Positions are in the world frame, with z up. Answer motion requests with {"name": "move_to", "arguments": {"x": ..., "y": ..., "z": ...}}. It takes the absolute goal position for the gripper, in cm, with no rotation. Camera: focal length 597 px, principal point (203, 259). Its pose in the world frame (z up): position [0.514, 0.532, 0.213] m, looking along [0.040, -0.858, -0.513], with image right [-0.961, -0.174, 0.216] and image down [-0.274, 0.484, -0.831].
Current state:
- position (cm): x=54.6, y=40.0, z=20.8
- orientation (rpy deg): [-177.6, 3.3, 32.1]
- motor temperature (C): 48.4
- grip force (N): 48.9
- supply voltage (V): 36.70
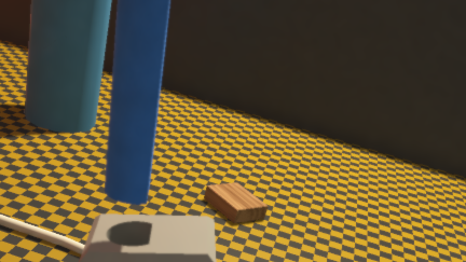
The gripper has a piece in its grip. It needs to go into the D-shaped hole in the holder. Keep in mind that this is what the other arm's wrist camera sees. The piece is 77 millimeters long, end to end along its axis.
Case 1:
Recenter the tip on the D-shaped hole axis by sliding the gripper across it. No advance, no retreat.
{"name": "move_to", "arguments": {"x": 54.6, "y": 40.0, "z": 20.8}}
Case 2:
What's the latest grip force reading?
48.9 N
